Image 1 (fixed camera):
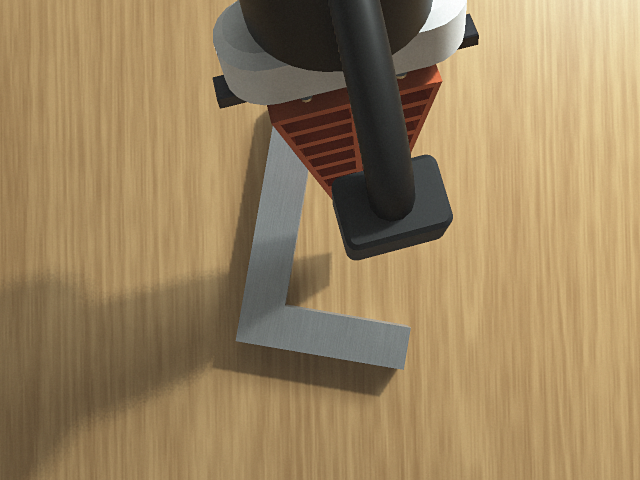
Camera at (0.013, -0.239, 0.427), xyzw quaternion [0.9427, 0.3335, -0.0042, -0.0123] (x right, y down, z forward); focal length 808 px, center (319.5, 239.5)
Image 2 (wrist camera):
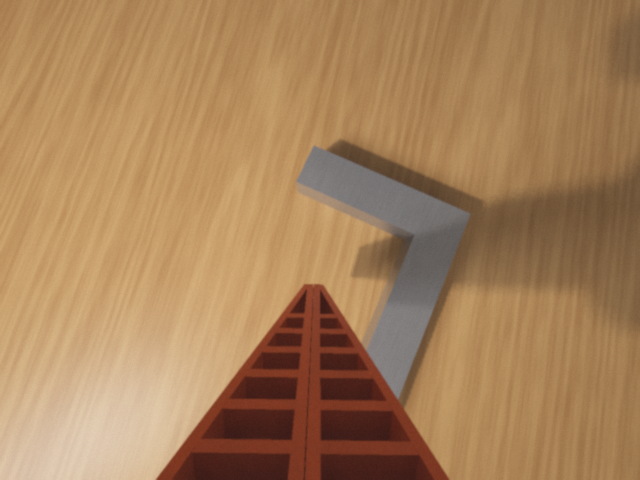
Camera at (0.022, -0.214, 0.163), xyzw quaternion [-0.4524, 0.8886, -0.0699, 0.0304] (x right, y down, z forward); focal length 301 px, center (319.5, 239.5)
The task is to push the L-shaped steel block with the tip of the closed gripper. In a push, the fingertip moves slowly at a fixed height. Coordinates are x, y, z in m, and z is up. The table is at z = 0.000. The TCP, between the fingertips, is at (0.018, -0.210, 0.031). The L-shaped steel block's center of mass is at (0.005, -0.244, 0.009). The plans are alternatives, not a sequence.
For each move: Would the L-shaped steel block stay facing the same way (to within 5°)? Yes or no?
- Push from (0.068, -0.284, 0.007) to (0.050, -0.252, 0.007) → No
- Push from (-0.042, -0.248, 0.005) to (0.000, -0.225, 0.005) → No
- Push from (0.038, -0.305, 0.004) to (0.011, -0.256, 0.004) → Yes
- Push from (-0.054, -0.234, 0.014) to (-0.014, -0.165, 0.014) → No
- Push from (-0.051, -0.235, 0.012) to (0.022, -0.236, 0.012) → No
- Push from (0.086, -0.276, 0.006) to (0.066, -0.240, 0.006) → No
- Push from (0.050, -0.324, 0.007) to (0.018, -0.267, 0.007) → Yes
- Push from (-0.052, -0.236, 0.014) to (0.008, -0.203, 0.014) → No
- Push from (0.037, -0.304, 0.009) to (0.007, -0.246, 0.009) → Yes
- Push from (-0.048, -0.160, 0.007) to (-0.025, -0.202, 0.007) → Yes
